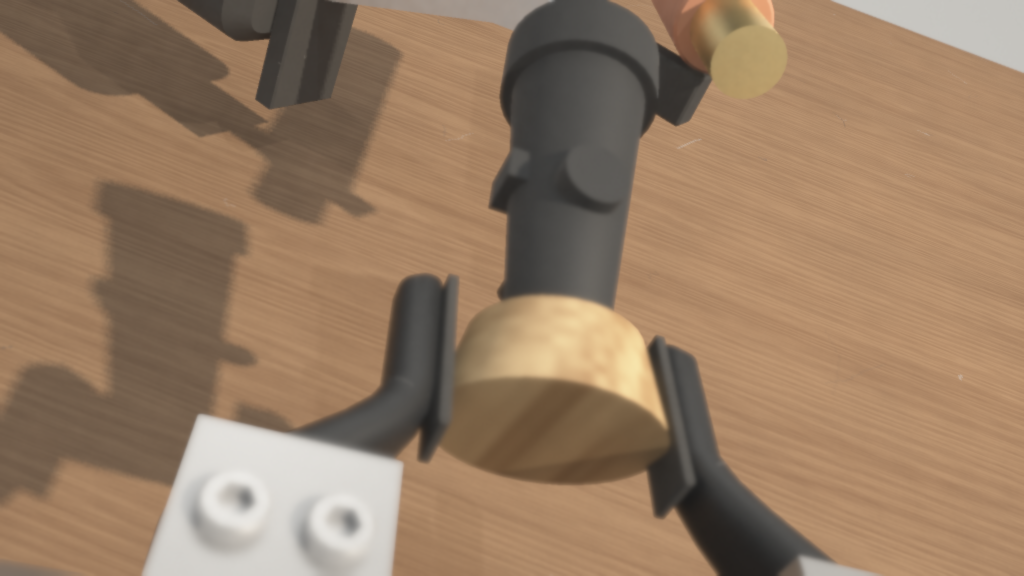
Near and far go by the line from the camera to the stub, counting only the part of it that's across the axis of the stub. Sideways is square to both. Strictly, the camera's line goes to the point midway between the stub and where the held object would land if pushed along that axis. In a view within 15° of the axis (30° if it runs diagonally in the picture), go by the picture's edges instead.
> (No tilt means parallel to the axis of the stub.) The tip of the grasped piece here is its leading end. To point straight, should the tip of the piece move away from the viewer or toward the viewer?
away

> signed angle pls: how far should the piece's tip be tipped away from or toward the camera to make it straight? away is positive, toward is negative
+15°

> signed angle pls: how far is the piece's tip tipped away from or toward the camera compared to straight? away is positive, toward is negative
-15°

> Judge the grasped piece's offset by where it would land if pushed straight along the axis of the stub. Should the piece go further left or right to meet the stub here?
right

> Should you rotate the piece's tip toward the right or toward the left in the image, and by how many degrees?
Toward the left, 16°

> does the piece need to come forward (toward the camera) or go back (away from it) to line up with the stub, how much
back, 16.1 mm

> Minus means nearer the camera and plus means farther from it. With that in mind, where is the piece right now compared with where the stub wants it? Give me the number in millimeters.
-16.1 mm
